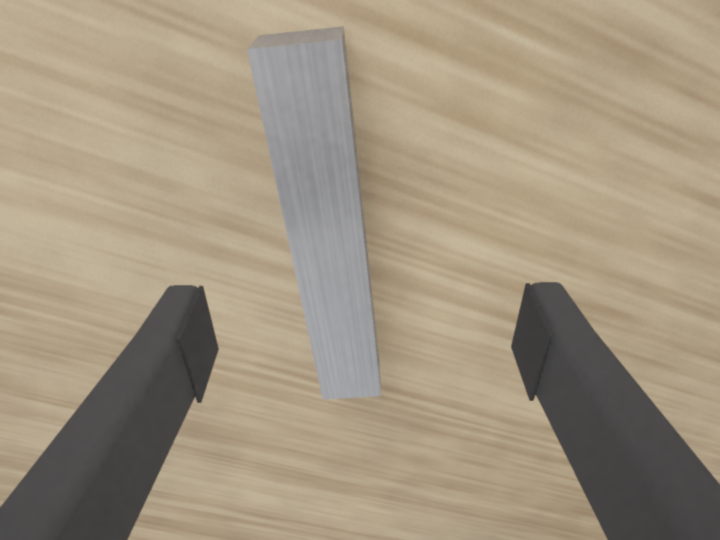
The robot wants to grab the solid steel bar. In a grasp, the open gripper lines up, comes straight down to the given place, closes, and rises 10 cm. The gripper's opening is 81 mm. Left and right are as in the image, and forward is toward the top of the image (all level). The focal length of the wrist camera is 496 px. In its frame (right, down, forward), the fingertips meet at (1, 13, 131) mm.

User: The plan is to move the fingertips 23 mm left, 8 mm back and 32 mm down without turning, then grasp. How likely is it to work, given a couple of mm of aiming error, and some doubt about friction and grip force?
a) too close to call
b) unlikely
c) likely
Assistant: b

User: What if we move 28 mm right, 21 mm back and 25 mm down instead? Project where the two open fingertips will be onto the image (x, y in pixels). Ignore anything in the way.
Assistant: (324, 315) and (568, 314)

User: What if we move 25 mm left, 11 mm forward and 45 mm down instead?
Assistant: (164, 200) and (412, 197)

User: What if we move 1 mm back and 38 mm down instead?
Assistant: (240, 244) and (487, 242)

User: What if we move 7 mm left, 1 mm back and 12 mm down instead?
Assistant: (196, 291) and (479, 288)

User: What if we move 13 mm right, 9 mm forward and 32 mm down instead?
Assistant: (273, 228) and (537, 226)

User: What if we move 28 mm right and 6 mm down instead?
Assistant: (319, 303) and (614, 300)
